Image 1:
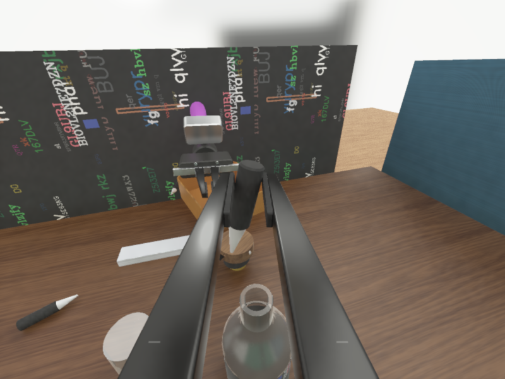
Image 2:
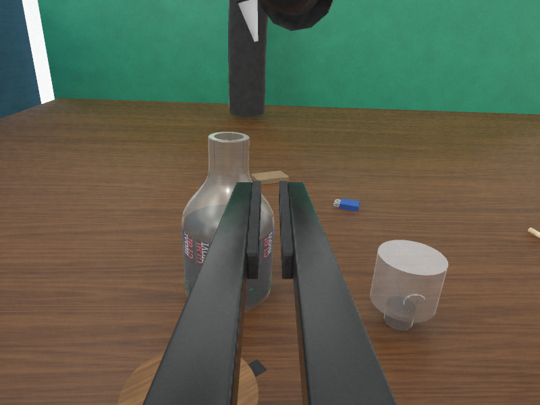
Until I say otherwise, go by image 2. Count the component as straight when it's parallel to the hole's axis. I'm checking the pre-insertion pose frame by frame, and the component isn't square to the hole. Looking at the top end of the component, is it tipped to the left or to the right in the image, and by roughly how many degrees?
To the left, about 15°
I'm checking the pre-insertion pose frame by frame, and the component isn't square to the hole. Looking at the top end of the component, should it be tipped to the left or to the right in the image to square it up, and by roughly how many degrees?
To the right, about 15°
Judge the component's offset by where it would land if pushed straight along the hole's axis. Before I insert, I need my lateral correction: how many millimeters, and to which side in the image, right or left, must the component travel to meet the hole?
15.3 mm, left
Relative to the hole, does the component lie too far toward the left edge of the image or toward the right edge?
It lies too far toward the right edge.
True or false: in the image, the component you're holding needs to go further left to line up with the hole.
True
